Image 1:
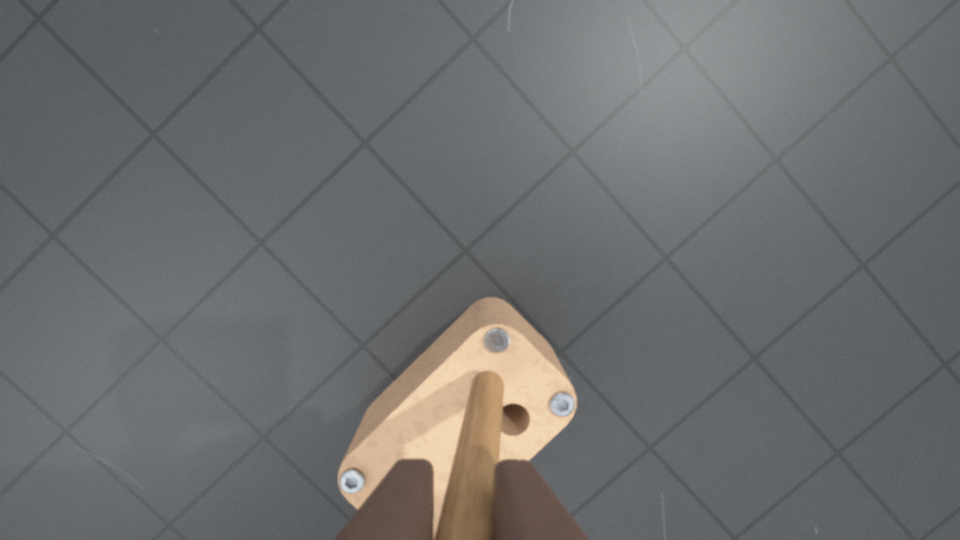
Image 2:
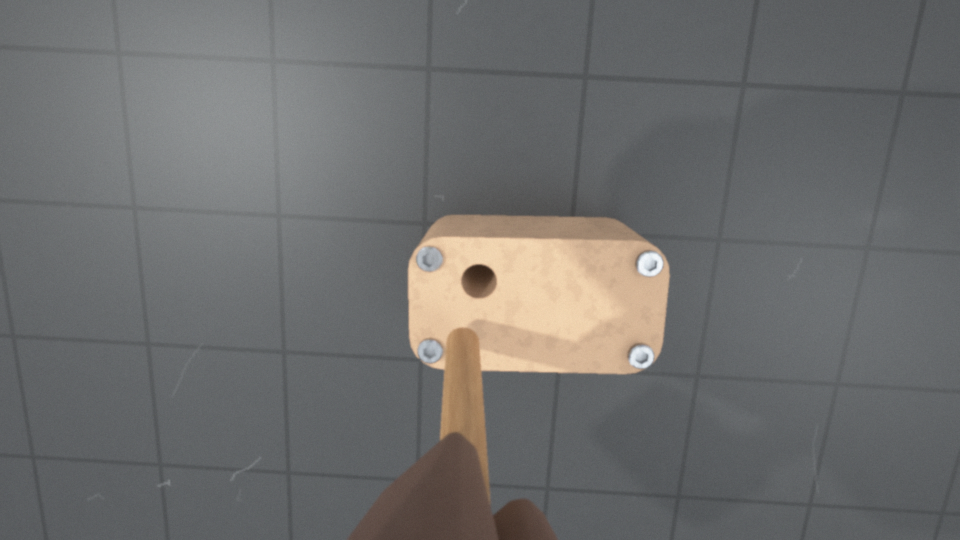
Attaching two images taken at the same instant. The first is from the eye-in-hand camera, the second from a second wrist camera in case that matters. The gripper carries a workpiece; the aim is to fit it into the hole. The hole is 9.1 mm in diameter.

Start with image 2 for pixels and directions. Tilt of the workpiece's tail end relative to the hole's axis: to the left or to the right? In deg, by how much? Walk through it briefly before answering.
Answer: Tip at [462, 340]
30 mm back along its center line: [462, 406]
If it were straight, that would be at [453, 397]
The difference has a component of 10.2 px to the right
At about 5.13 px/mm, that's 10.2 / 5.13 = 2.0 mm
Its tail end leans asin(2.0 / 30) = 4° that way, so its tip points to the left
=> Right, 4°
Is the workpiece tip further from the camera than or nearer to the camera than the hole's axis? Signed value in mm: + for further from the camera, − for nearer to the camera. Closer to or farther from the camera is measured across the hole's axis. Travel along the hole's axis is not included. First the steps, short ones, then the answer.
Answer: Image 2: tip at [462, 340], hole at [479, 281]
Image 1: tip at [488, 384], hole at [513, 419]
Let g be the gap along the axis, d the offset away from image 2's camera, and s the offset to the right in image 2
s ≈ -2.0 mm
In image 2 it looks 15.0 mm out along the axis: 0.26 g + 0.96 d + 0.03 s = 15.0
In image 1 it looks -9.5 mm out along the axis: 0.4 g - 0.82 d + 0.42 s = -9.5
Solving: g = 6.8 mm, d = 13.9 mm
=> 13.9
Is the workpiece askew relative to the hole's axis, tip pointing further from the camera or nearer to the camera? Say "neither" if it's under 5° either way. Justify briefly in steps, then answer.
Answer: Tip at [462, 340]
30 mm back along its center line: [462, 406]
If it were straight, that would be at [453, 397]
The difference has a component of 7.8 px further from the camera
At about 4.68 px/mm, that's 7.8 / 4.68 = 1.7 mm
Its tail end leans asin(1.7 / 30) = 3° that way, so its tip points nearer to the camera
=> neither
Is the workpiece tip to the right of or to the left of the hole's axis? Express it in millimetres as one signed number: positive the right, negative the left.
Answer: -2.0
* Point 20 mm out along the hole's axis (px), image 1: [519, 454]
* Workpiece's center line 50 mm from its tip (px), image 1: [472, 489]
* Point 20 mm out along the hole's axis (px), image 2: [476, 305]
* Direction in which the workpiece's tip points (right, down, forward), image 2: [-0.03, -0.30, 0.95]
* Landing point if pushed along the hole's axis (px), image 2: [464, 331]
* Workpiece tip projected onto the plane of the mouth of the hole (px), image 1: [487, 376]
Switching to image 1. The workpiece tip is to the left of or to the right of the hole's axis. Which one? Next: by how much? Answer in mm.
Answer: Left, 5.0 mm
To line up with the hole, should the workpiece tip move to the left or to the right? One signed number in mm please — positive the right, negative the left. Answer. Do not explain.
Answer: 5.0
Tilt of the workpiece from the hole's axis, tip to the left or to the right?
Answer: Right
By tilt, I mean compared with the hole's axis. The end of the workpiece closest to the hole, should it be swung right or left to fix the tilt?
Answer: It should be swung left.
